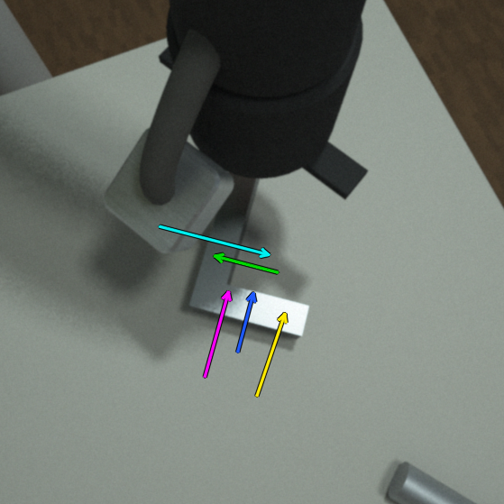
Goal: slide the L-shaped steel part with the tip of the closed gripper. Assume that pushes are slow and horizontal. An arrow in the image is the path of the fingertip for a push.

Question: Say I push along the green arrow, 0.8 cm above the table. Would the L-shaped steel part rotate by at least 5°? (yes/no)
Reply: no

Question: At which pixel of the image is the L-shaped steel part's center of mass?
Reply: (239, 259)

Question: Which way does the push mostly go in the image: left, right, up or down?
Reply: left
